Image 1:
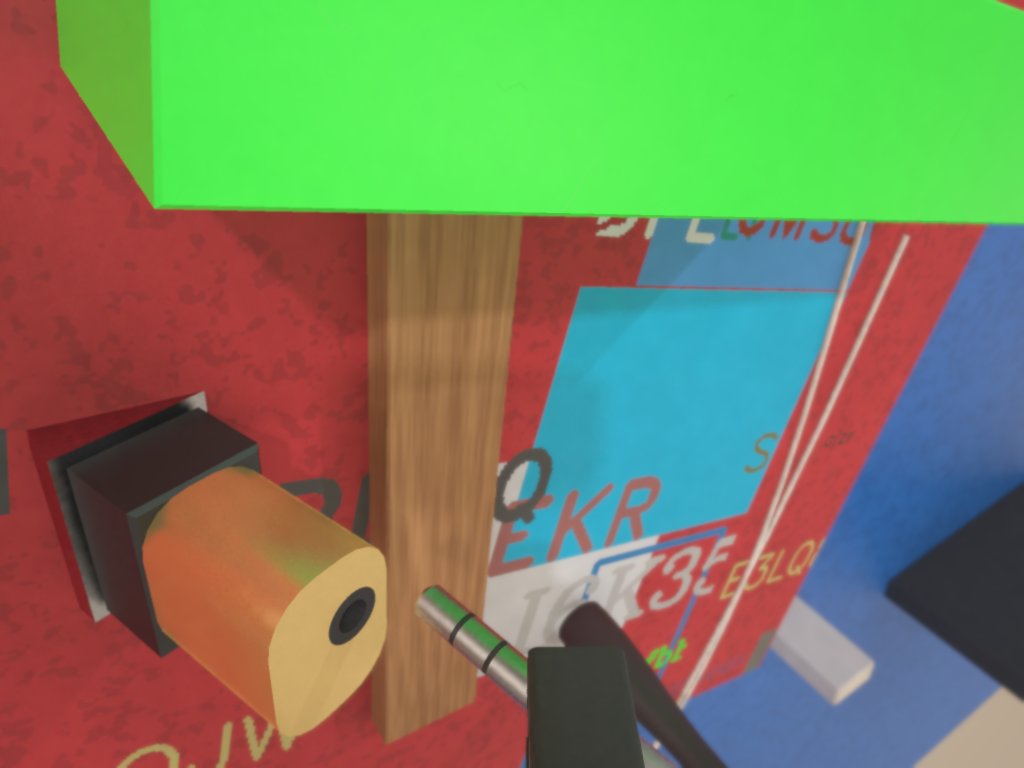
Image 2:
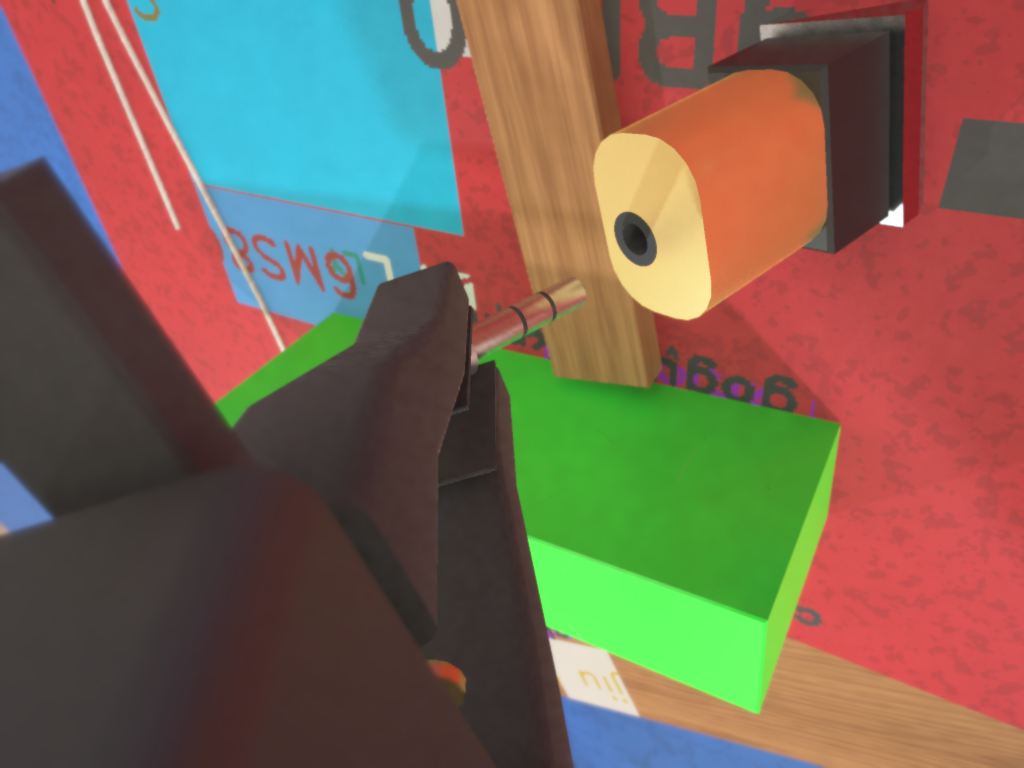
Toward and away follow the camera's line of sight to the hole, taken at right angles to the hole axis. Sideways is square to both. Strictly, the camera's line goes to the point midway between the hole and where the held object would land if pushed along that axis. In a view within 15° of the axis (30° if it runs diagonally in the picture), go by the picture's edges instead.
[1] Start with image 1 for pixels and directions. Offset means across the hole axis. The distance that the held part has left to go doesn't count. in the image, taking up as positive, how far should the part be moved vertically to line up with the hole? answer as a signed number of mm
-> -9.5 mm

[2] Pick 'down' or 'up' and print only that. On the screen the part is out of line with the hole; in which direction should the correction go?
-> down

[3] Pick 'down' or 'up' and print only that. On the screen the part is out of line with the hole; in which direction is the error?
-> up

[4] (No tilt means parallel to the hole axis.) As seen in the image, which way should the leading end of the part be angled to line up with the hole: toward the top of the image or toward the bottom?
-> bottom

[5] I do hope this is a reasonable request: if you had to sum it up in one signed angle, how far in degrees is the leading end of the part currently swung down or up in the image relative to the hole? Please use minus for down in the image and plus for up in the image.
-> +6.5°

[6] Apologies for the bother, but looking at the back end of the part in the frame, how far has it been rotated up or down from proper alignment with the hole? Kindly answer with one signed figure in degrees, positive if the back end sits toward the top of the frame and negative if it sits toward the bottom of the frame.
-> -6.5°
